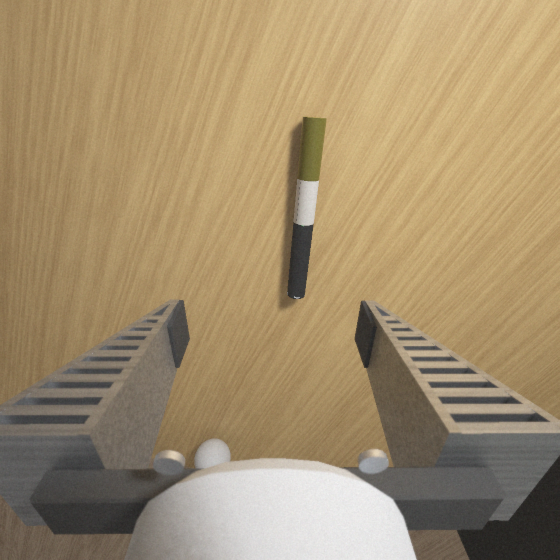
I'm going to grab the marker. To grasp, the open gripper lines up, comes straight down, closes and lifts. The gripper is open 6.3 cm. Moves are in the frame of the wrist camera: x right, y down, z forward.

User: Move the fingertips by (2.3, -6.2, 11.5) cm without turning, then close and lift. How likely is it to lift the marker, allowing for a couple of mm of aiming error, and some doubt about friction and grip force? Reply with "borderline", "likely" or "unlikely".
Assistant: unlikely
